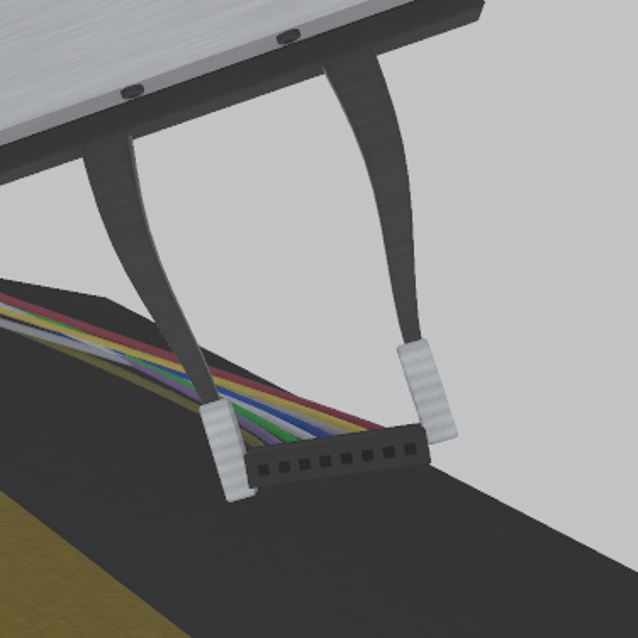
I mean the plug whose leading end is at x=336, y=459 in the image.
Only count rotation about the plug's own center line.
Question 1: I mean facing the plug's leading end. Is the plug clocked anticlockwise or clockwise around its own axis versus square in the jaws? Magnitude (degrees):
Clockwise, 8°
